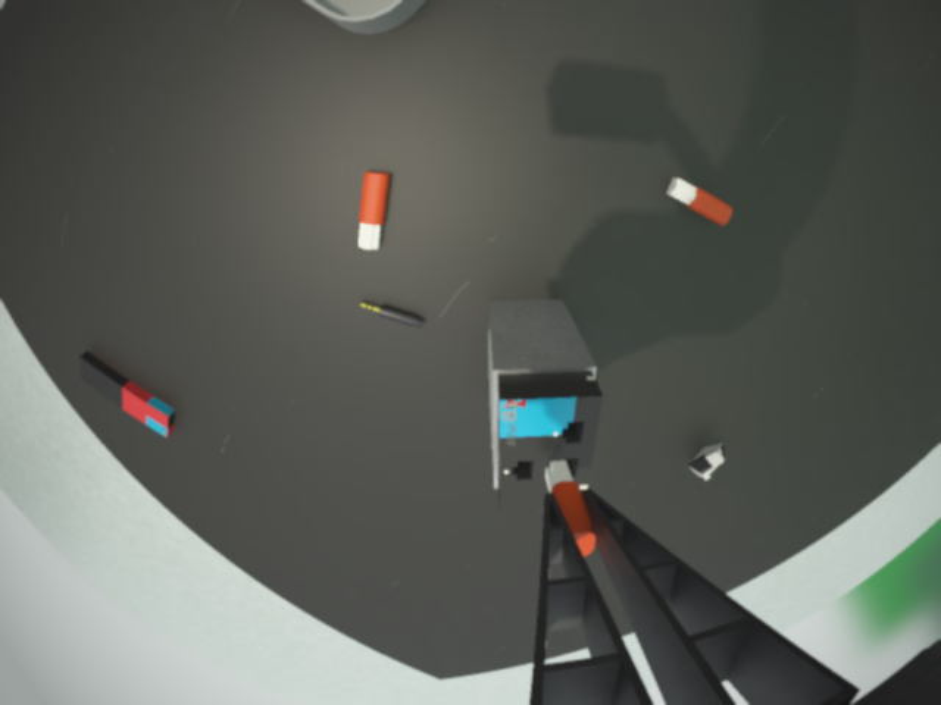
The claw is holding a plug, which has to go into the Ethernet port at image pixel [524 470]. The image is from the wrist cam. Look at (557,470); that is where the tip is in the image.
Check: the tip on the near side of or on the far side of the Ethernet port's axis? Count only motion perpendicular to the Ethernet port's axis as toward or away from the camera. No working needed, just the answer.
near side
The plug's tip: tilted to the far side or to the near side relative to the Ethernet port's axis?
far side
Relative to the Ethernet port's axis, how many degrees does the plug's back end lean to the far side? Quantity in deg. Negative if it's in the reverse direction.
-6
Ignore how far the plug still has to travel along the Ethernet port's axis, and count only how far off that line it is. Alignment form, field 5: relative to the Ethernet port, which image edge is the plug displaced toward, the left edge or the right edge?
Right edge
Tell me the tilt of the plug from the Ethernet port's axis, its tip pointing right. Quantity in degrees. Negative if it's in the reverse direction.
-2
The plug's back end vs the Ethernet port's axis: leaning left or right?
right
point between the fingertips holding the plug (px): (567,502)
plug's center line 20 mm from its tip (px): (566,500)
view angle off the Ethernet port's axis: 45°
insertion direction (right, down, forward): [-0.03, -0.46, 0.89]
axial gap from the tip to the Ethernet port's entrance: 8.5 mm
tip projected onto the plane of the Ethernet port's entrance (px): (554,458)
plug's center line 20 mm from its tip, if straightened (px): (564,504)
